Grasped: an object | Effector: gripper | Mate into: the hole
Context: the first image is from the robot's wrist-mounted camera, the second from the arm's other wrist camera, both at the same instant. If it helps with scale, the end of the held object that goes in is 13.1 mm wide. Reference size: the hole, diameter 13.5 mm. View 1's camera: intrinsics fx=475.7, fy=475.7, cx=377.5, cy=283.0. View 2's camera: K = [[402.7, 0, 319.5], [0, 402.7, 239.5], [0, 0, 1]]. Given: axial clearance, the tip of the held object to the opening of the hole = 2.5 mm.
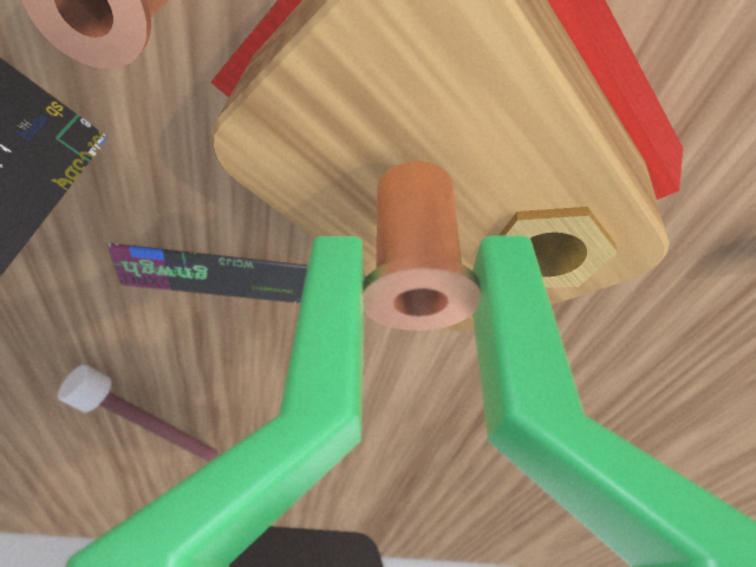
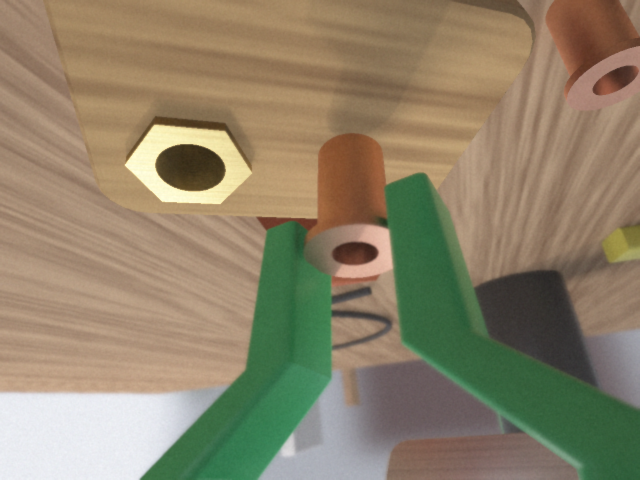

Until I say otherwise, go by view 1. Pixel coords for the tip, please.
(414, 189)
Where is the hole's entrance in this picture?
(550, 255)
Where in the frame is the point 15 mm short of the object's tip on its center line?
(418, 261)
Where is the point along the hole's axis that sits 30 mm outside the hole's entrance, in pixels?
(563, 398)
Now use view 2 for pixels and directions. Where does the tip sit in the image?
(350, 157)
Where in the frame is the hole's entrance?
(191, 169)
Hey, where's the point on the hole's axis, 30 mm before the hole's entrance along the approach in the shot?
(185, 305)
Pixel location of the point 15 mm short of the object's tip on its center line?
(353, 218)
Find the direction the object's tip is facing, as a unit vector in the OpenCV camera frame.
[0.00, -0.84, 0.54]
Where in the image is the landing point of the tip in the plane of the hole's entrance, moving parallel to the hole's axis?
(347, 149)
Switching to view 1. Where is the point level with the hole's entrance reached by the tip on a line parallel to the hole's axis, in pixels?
(416, 180)
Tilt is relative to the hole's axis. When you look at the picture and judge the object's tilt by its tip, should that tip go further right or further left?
The tip should go further right.
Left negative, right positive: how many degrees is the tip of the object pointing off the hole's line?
-7°
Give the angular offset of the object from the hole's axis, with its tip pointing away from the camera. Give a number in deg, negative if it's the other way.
-5
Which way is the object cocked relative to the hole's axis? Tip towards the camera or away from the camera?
Towards
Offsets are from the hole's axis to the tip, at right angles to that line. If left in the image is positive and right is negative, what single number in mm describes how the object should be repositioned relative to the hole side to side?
-24 mm
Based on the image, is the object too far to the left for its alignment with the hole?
Yes
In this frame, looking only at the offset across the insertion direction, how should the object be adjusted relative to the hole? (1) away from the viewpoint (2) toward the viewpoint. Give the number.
1
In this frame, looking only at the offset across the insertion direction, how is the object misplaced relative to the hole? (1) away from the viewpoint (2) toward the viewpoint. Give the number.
2
